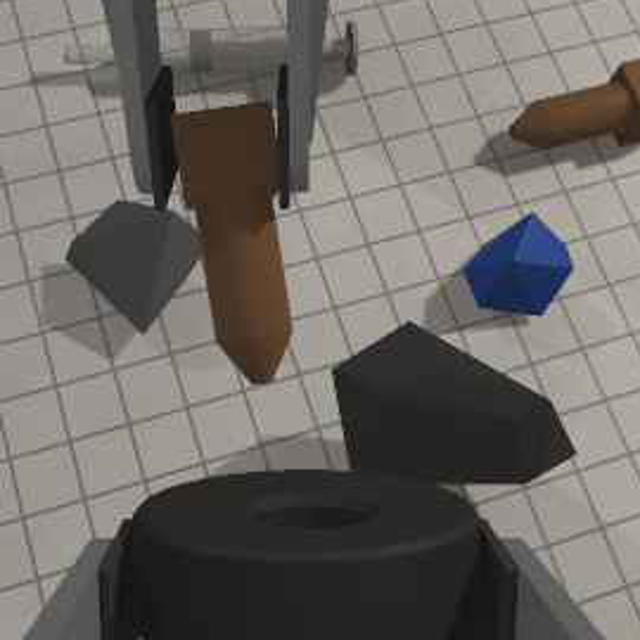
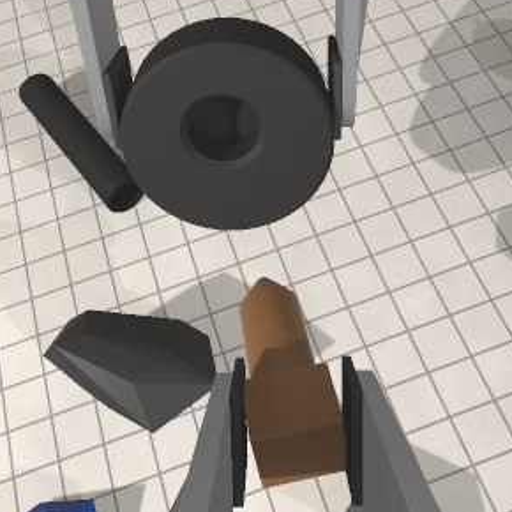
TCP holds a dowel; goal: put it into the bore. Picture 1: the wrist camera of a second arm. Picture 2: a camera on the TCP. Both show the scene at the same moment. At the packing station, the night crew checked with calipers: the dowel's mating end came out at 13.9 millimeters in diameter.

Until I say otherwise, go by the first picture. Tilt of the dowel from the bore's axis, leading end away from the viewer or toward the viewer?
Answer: Toward

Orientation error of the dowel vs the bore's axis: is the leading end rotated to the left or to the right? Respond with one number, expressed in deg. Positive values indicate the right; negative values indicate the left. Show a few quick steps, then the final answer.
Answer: Leading end at (262, 383)
30 mm back along its center line: (235, 215)
If it were straight, that would be at (260, 212)
The difference has a component of 25.3 px to the left
At about 5.69 px/mm, that's 25.3 / 5.69 = 4.4 mm
Its rear end leans asin(4.4 / 30) = 8° that way, so its leading end points to the right
Answer: +8

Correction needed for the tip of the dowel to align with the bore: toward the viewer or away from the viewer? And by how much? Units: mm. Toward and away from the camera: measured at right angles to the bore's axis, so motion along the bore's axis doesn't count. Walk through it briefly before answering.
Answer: The first picture: leading end at (262, 383), bore at (310, 509)
The second picture: leading end at (263, 282), bore at (222, 133)
Let g be the gap along the axis, d the offset away from the first picture's camera, and s the offset to the right in the first picture
s ≈ -7.5 mm
In the first picture it looks 22.2 mm out along the axis: 0.97 g + 0.25 d + 0.01 s = 22.2
In the second picture it looks 34.3 mm out along the axis: 0.49 g + 0.86 d + 0.16 s = 34.3
Solving: g = 14.4 mm, d = 33.0 mm
Answer: 33.0 mm toward

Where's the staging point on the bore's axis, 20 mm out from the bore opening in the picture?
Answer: (309, 369)

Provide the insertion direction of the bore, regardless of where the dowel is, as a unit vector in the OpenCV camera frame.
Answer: [0.01, 1.00, 0.08]

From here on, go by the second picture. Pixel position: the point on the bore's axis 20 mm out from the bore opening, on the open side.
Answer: (218, 181)

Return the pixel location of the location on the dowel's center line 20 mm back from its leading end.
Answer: (277, 346)

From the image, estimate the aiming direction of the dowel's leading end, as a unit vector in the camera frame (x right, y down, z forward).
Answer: [-0.15, -0.62, 0.77]

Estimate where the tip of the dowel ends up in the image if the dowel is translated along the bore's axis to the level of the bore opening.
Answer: (263, 245)

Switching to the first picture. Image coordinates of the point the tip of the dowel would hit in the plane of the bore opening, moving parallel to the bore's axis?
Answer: (262, 463)

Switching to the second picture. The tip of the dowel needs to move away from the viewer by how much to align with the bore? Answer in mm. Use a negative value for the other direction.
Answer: -32.1
